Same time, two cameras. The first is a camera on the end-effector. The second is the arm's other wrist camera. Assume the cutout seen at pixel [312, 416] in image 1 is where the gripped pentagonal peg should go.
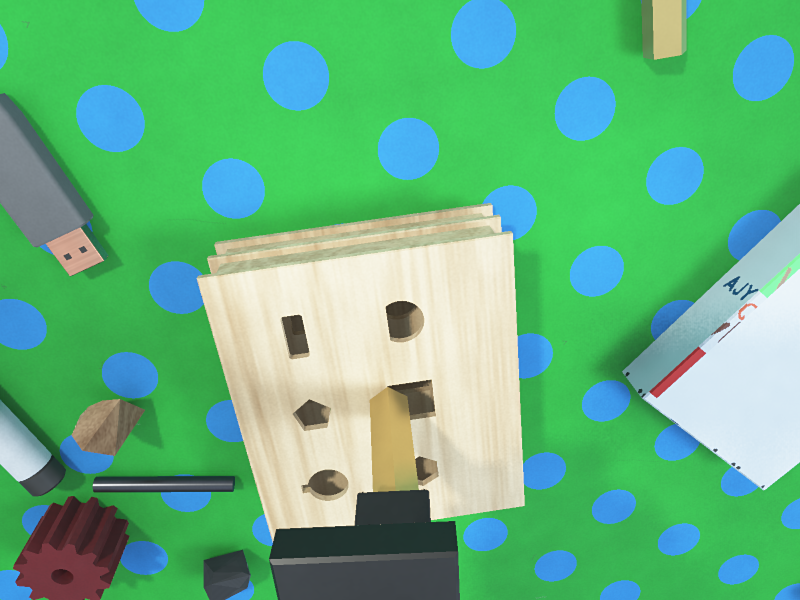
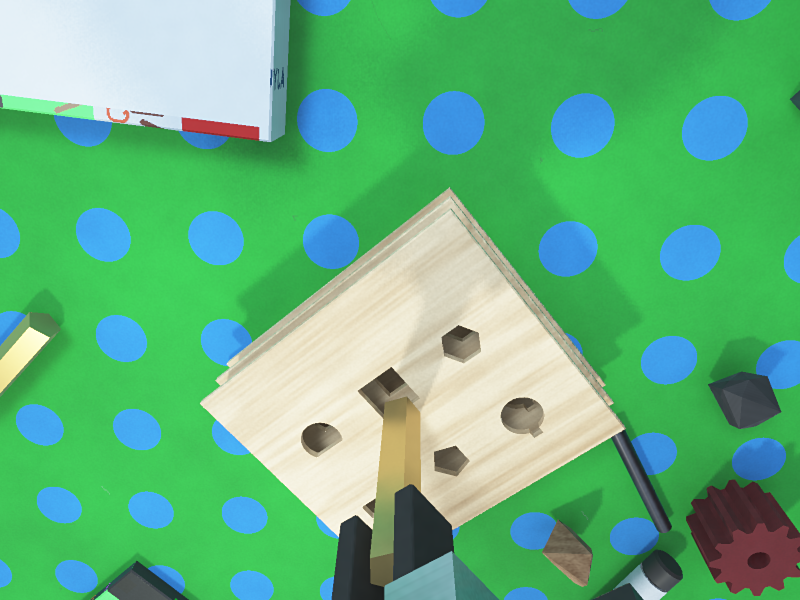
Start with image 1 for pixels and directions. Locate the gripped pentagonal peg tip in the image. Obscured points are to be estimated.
[388, 403]

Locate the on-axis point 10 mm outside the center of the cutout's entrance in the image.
[311, 436]

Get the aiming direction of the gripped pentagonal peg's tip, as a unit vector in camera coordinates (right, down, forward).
[-0.06, -0.46, 0.88]

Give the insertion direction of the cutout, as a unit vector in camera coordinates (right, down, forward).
[-0.08, -0.43, 0.90]

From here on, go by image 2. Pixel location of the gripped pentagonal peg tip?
[400, 412]

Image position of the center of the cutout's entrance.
[450, 461]

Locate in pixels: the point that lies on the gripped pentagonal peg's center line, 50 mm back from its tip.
[395, 528]

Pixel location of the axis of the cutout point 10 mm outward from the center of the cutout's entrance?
[450, 481]

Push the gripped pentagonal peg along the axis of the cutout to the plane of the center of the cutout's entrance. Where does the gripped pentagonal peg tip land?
[401, 411]

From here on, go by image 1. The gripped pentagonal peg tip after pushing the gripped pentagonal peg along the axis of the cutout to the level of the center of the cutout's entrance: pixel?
[388, 402]

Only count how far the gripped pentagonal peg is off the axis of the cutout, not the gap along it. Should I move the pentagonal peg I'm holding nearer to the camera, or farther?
I should move it farther.

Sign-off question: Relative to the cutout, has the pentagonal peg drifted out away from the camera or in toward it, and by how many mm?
In toward the camera, 4.0 mm

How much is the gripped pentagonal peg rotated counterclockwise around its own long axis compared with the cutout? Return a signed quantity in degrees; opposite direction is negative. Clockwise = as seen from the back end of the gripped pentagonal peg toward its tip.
-3

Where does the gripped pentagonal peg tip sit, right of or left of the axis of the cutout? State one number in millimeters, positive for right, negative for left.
23.1

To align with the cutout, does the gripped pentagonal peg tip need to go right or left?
left

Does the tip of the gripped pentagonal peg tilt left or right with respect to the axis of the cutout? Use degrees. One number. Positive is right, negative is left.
1

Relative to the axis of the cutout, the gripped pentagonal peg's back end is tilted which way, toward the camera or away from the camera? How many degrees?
away, 2 degrees

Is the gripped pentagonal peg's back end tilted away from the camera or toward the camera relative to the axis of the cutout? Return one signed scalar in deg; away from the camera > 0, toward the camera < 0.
2

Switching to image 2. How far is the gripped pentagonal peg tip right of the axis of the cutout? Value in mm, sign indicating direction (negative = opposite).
-16.0

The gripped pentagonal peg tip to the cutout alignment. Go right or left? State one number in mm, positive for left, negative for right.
-16.0
